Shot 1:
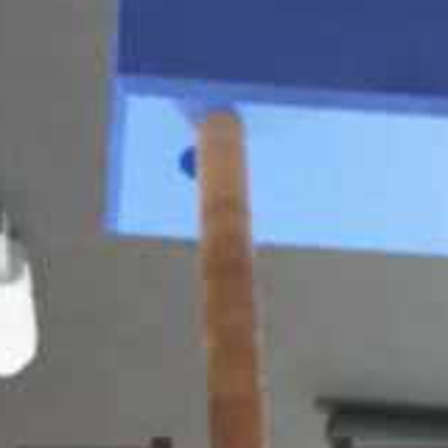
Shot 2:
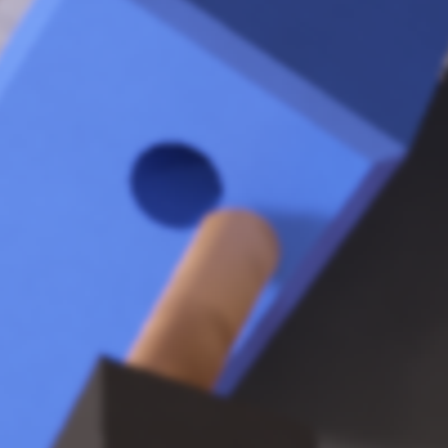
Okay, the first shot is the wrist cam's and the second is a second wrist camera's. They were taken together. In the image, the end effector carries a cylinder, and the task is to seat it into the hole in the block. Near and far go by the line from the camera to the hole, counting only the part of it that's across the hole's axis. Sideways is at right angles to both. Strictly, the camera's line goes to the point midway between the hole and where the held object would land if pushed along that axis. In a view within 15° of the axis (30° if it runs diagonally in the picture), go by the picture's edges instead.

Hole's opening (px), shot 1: x=207, y=162
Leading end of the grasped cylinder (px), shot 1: x=220, y=130
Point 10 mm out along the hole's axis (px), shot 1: x=206, y=246
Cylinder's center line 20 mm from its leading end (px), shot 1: x=230, y=307
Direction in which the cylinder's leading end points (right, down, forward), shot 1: [-0.05, -0.87, 0.49]
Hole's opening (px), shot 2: x=175, y=185
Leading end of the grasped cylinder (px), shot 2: x=238, y=246
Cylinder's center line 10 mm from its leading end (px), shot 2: x=190, y=335
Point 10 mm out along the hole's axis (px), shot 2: x=131, y=267
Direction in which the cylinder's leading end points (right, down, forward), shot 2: [0.30, -0.59, 0.75]
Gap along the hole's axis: 0.3 mm
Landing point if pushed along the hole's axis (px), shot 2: x=239, y=244
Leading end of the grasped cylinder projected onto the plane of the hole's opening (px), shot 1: x=220, y=127
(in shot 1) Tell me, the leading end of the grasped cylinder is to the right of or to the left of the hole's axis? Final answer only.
Right
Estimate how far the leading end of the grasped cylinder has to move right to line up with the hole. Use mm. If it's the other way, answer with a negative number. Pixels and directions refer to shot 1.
-1.2
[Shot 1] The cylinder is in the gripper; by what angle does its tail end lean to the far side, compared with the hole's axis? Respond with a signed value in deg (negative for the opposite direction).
+1
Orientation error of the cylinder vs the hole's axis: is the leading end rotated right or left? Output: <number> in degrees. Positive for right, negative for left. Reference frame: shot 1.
-3
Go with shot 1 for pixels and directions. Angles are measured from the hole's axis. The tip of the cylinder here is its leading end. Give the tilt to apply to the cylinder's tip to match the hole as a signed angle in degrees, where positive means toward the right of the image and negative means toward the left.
+3°
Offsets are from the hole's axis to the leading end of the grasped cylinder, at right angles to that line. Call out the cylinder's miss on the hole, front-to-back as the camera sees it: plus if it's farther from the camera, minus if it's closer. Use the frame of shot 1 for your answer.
-4.7 mm
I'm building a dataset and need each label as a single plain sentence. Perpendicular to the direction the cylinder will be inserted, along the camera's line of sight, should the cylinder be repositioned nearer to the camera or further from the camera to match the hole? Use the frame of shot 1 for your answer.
It should be repositioned further from the camera.
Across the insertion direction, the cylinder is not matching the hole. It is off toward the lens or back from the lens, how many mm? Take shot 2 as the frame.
Back from the lens, 1.4 mm.
